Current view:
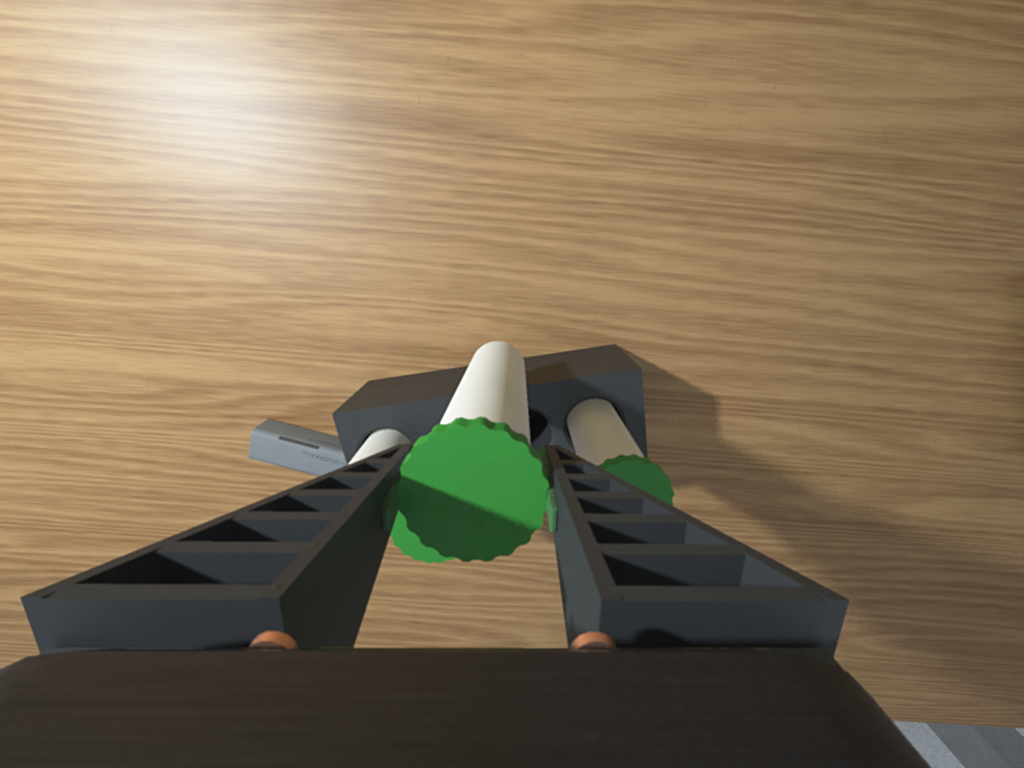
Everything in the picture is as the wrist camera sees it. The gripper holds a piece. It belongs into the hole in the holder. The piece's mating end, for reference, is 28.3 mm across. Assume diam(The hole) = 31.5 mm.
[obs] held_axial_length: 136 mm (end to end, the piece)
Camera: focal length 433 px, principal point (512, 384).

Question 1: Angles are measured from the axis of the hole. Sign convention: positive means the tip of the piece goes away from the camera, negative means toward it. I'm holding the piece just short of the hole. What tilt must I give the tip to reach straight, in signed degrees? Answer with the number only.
-2

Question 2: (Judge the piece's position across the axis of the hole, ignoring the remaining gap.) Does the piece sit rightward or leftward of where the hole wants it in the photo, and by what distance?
Leftward, 14.8 mm

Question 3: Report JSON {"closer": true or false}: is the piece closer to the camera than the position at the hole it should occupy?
{"closer": true}
